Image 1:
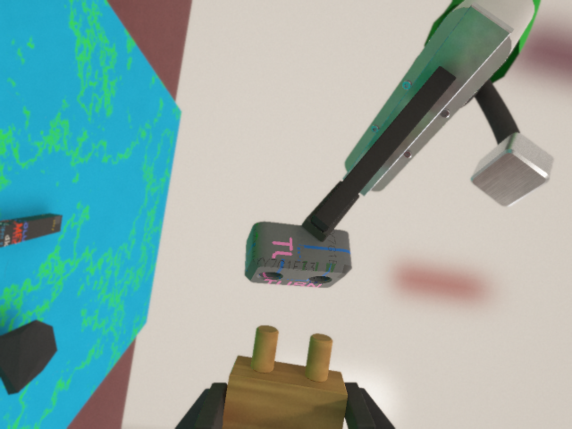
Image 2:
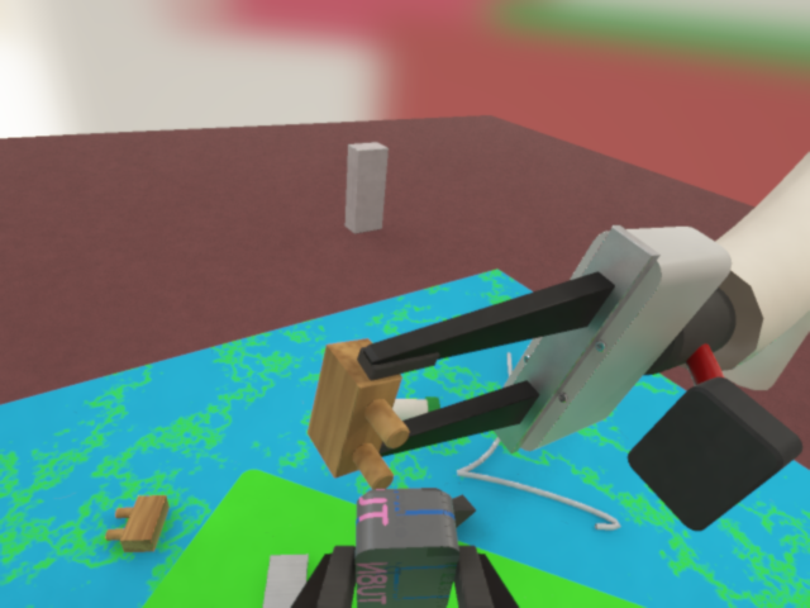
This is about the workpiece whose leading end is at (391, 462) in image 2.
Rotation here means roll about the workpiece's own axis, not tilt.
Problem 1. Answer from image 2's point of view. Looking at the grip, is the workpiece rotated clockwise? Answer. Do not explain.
yes

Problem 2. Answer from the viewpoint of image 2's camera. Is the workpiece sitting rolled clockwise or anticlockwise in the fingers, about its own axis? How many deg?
clockwise, 2.2°
